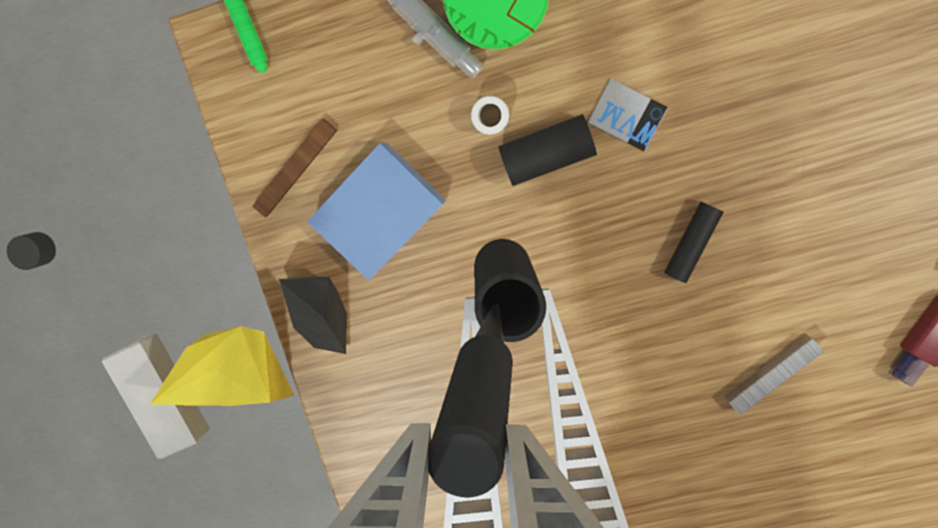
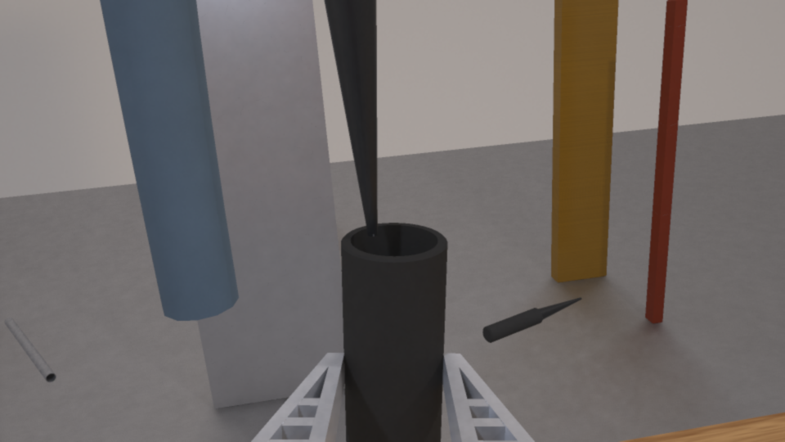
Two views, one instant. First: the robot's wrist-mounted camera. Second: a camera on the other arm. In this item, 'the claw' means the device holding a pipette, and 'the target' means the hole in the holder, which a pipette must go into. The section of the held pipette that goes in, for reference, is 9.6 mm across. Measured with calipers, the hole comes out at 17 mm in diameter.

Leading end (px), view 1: x=495, y=307
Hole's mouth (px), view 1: x=510, y=308
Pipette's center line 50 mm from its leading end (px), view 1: x=484, y=365
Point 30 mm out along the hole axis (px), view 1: x=516, y=339
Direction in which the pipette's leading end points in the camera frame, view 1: [0.09, -0.20, 0.98]
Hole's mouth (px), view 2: x=394, y=239
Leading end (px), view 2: x=372, y=234
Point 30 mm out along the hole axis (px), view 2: x=394, y=82
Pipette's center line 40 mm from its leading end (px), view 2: x=352, y=19
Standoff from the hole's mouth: 0.6 mm
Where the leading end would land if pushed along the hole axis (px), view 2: x=372, y=237
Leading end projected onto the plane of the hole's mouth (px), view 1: x=495, y=306

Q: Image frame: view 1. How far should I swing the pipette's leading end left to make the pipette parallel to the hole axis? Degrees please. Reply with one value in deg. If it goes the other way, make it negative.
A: 5

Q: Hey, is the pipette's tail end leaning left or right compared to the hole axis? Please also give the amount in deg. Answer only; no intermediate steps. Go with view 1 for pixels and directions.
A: Left, 5 deg

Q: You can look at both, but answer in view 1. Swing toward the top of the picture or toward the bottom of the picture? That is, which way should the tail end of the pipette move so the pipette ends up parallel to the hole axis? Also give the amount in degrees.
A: 0 deg

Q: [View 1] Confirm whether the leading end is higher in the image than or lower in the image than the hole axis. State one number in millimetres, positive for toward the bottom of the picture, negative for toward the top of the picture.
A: -0.4

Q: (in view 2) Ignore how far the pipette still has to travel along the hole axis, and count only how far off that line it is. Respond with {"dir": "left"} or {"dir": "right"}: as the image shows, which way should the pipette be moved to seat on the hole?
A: {"dir": "right"}

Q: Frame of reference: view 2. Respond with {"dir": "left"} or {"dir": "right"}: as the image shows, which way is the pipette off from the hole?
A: {"dir": "left"}
